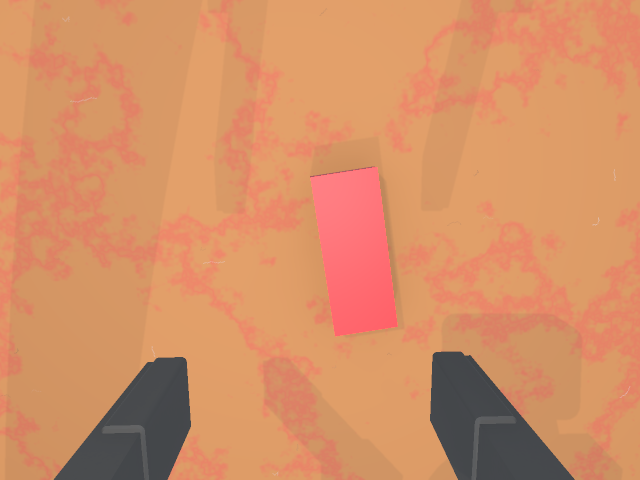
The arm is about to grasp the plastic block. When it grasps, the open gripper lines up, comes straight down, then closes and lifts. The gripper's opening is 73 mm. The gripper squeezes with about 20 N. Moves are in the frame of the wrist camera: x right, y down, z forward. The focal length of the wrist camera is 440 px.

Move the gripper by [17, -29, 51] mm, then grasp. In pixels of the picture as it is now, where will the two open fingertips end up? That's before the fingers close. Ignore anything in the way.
[265, 281] and [439, 278]

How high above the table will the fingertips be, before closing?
11 mm

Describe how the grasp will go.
It's held firmly, and lifts cleanly.

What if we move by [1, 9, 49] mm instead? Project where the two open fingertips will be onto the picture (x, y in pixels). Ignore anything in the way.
[226, 374] and [402, 370]

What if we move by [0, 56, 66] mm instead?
[233, 467] and [394, 462]

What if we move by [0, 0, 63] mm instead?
[231, 343] and [395, 340]
